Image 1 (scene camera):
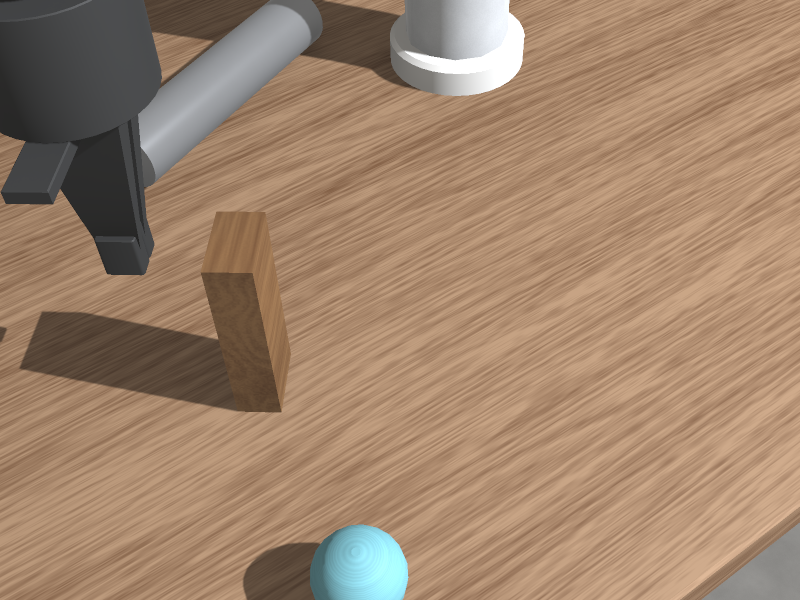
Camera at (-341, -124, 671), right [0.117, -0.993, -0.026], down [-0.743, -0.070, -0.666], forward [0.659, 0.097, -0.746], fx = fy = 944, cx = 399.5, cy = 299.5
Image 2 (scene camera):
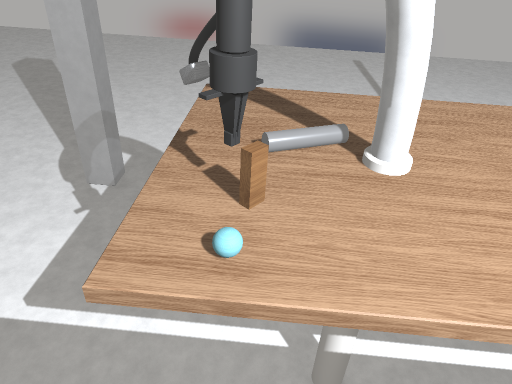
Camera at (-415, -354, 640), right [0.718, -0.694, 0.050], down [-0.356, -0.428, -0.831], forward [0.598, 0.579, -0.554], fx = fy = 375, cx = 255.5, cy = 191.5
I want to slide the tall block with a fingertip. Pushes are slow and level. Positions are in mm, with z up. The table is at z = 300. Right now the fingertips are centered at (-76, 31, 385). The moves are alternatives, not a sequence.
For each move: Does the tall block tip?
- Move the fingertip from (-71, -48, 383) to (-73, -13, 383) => Yes.
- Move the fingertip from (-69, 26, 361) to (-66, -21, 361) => Yes.
